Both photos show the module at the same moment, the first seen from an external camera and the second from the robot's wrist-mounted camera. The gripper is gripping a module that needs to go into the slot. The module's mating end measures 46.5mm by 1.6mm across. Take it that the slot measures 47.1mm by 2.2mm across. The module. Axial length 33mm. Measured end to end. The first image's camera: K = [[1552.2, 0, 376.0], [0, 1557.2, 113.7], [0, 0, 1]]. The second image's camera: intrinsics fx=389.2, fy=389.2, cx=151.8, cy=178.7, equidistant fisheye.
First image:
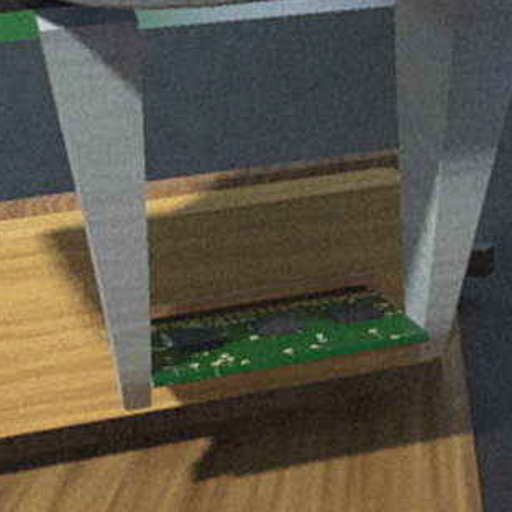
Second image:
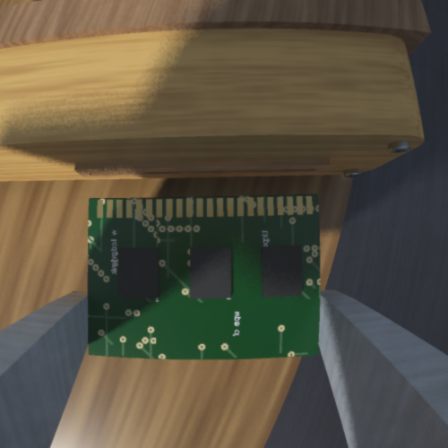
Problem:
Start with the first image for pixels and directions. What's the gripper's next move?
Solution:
It's lined up and straight, so slide it straight in.
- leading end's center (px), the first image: x=252, y=313
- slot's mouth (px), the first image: x=247, y=308
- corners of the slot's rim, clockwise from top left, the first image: x=120, y=323, x=366, y=283, x=367, y=294, x=122, y=334
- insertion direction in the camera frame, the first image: [-0.29, -0.11, 0.95]
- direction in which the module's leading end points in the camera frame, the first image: [-0.29, -0.11, 0.95]
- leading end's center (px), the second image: x=203, y=197
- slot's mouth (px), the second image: x=202, y=172
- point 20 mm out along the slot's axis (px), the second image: x=203, y=272
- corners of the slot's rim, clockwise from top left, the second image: x=87, y=173, x=317, y=168, x=315, y=171, x=90, y=175
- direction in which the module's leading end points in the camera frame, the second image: [0.00, -0.99, 0.17]
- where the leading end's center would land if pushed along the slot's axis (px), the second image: x=202, y=171
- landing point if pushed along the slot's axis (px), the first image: x=247, y=307

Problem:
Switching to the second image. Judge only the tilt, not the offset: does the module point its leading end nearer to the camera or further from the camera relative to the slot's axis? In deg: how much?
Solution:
0°
